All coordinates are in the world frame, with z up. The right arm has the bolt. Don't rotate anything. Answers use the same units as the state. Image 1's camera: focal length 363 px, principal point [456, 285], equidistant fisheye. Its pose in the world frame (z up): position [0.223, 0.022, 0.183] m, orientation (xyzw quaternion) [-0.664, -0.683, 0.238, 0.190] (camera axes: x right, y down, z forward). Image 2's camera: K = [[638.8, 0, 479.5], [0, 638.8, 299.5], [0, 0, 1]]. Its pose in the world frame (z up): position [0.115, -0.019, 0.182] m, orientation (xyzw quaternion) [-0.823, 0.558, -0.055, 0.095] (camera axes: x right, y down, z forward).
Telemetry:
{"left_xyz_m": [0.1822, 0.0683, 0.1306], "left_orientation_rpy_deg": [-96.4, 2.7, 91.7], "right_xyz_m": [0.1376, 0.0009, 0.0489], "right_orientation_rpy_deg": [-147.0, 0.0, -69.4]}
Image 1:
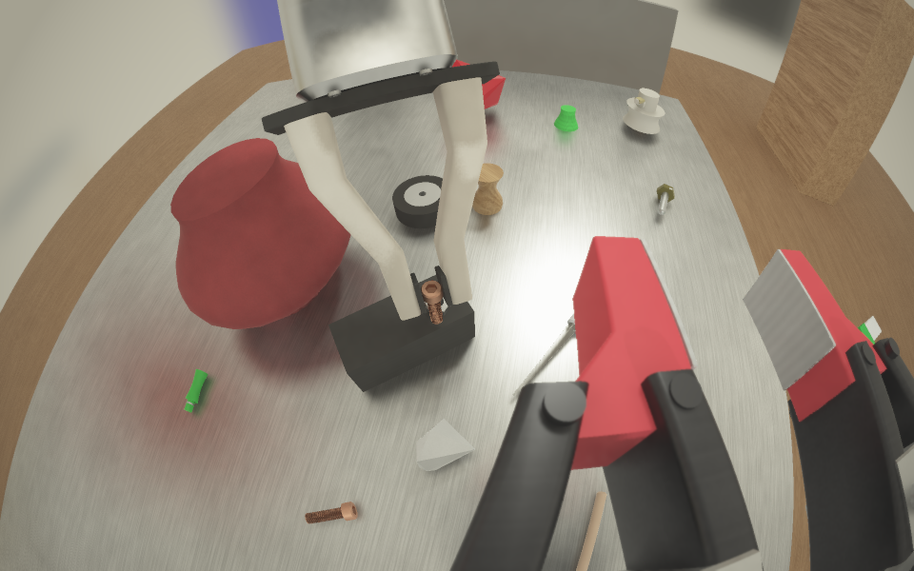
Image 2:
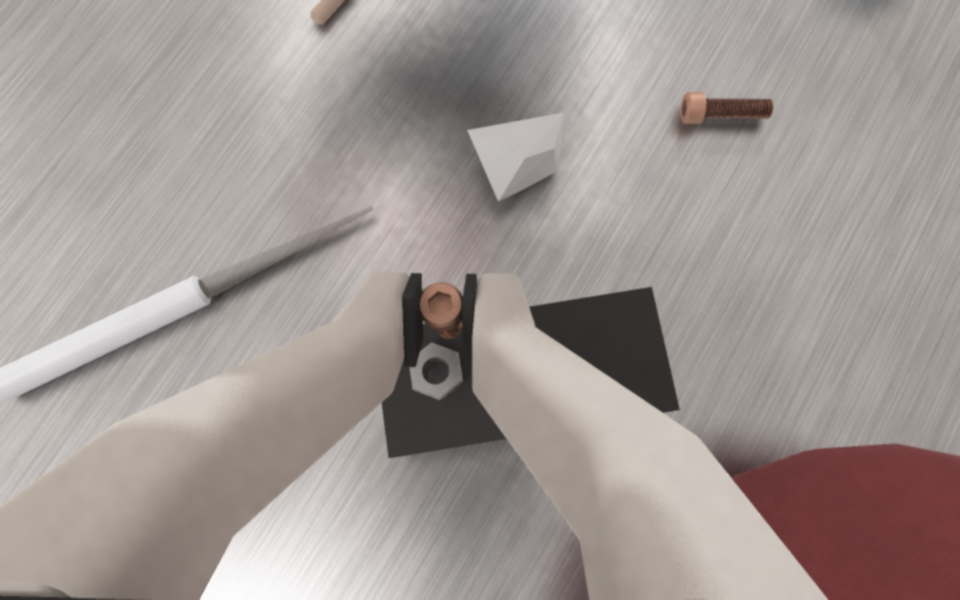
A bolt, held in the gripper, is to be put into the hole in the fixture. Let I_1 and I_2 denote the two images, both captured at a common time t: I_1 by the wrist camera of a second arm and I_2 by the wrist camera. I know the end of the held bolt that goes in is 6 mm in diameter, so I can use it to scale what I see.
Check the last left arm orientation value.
[-96.4, 2.7, 91.7]
